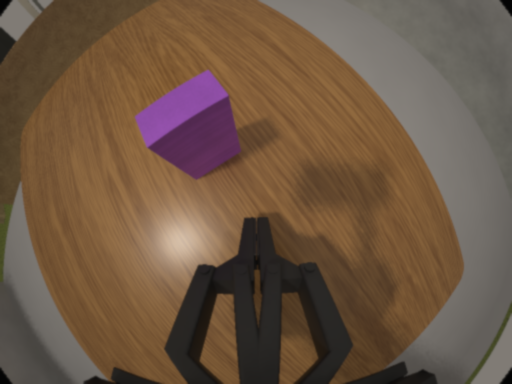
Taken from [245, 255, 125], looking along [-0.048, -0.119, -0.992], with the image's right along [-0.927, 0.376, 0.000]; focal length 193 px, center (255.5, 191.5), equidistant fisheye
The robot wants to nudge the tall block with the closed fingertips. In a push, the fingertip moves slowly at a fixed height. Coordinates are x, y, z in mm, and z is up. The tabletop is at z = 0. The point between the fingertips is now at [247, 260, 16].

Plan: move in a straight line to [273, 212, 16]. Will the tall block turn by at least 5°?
Yes
